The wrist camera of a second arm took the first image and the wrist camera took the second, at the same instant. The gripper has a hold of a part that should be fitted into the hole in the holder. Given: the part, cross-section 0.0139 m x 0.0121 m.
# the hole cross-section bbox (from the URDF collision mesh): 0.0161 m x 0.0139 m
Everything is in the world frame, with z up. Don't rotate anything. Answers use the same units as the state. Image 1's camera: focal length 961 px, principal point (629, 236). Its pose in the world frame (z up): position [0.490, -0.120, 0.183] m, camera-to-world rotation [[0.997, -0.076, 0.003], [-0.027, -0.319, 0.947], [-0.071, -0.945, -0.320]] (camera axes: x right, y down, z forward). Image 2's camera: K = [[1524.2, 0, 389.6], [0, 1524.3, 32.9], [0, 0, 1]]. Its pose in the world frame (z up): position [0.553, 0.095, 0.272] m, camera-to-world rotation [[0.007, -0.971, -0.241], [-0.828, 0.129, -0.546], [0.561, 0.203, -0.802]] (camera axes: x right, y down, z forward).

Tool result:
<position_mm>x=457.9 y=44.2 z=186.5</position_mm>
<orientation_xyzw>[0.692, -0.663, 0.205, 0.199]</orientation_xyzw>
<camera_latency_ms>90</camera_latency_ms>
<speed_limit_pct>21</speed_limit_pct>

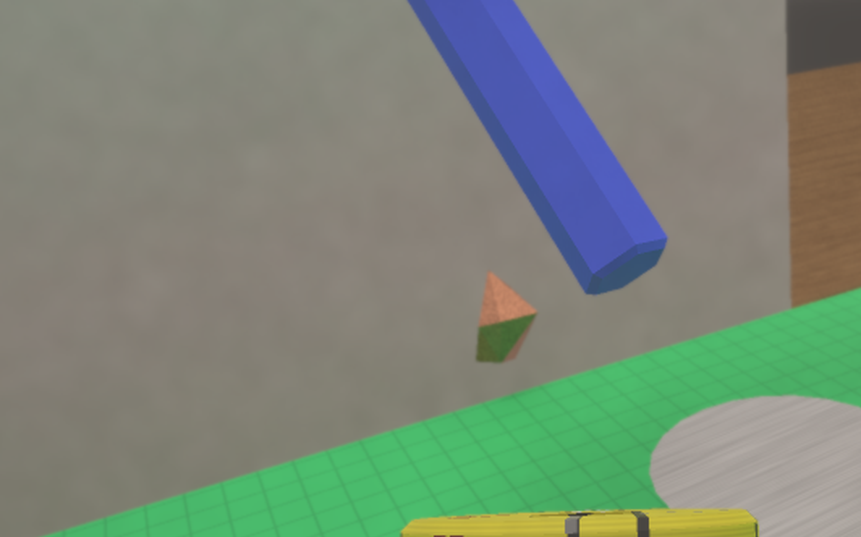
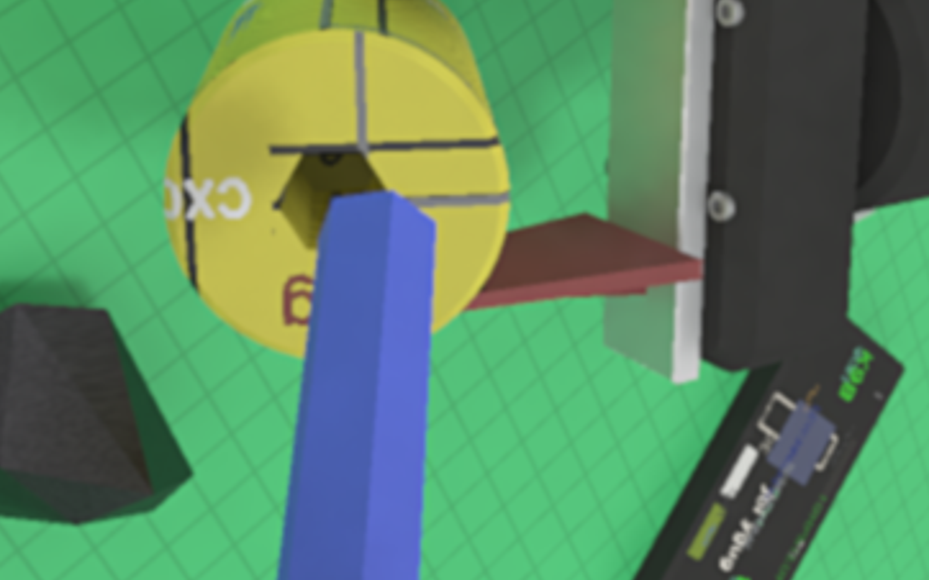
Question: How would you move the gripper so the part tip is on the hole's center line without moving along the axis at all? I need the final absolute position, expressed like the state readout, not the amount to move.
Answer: x=450.4 y=49.1 z=183.7
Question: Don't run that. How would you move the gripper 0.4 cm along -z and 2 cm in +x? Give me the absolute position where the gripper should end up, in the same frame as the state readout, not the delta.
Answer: x=477.9 y=44.2 z=182.5
